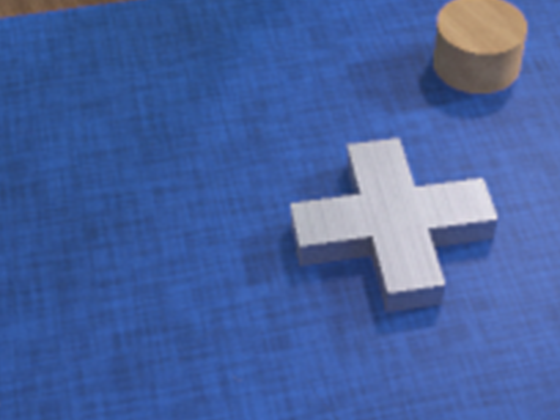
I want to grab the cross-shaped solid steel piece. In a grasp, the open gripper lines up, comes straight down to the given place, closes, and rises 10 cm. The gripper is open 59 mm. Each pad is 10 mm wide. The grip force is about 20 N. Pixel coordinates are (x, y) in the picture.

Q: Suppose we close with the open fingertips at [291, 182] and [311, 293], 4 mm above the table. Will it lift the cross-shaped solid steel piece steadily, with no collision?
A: Yes
